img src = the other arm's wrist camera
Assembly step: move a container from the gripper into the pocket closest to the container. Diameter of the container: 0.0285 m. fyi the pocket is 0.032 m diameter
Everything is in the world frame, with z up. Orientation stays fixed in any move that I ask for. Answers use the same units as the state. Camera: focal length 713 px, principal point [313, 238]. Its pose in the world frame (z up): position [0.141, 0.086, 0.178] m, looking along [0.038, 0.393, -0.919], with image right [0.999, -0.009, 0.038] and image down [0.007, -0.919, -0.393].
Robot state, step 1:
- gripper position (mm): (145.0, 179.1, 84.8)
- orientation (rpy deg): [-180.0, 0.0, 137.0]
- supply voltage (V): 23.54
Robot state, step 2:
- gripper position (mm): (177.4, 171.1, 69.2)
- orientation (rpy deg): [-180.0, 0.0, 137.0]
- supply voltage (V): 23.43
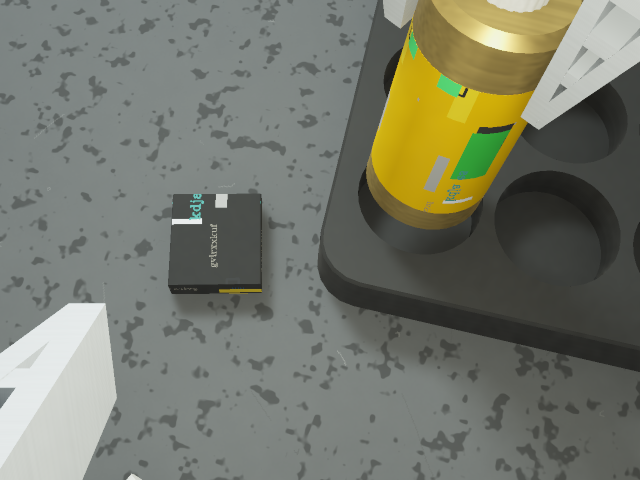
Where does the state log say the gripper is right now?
(177.4, 171.1, 69.2)

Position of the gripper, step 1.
(145.0, 179.1, 84.8)

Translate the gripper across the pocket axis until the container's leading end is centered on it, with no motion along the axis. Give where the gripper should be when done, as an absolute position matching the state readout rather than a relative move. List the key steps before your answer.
Now at (177.4, 171.1, 69.2)
Move by (1.1, 0.5, 0.0)
x: 177.4 + 1.1 = 178.5
y: 171.1 + 0.5 = 171.6
z: 69.2 + 0.0 = 69.2
Answer: (178.5, 171.6, 69.2)
